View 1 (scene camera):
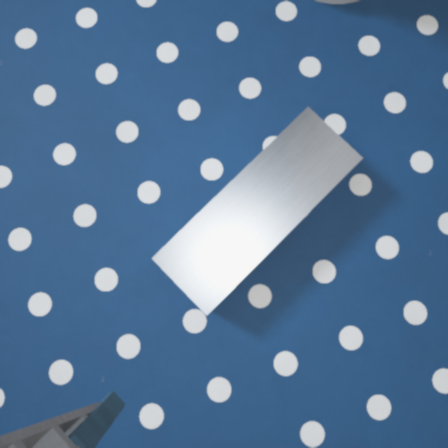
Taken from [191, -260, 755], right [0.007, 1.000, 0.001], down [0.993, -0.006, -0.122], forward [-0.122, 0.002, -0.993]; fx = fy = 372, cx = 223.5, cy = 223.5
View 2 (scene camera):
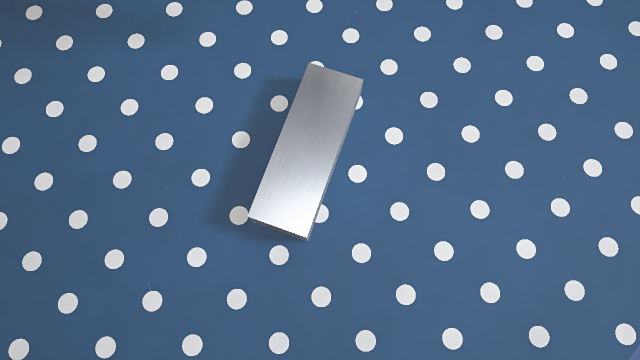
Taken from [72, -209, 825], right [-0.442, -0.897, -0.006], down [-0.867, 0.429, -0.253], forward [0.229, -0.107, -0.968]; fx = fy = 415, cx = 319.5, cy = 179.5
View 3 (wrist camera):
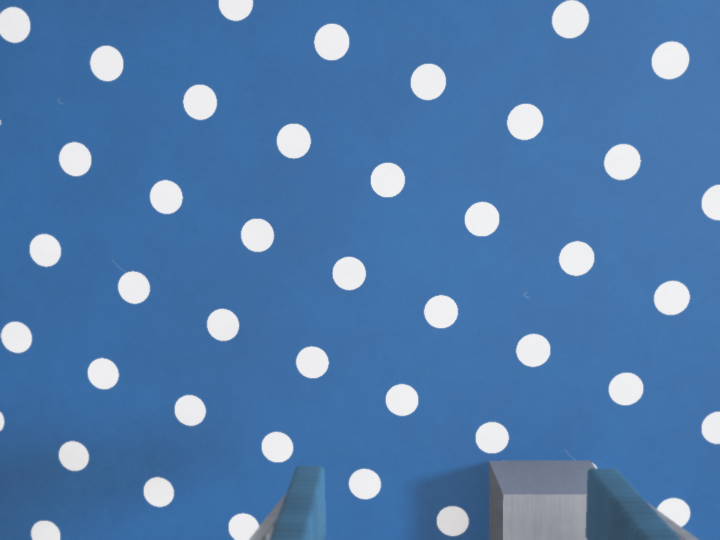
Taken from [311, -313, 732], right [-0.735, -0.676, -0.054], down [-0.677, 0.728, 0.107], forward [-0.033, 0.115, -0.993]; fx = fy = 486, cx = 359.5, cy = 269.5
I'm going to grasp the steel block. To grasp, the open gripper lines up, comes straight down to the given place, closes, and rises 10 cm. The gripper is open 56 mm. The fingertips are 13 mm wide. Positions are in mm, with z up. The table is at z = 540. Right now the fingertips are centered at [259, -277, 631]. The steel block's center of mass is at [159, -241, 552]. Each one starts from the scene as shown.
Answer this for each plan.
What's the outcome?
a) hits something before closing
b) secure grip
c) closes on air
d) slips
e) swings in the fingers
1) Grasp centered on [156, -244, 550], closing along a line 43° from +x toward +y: b
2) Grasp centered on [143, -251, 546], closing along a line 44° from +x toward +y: a
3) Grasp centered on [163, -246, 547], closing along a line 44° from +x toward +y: b
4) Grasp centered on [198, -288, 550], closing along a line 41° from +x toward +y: e
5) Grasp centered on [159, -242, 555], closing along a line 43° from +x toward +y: b
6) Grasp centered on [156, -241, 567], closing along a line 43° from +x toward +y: c
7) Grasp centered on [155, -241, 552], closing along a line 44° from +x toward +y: b
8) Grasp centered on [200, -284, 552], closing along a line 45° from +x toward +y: e
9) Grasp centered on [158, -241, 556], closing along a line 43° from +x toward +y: b
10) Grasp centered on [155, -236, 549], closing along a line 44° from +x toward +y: b
